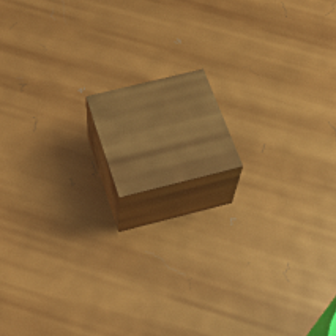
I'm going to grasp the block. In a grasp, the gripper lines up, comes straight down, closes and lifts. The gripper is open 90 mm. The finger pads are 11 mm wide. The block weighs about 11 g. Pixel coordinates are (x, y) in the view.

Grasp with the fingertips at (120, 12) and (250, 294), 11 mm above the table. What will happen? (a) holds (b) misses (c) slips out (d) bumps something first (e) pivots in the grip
a
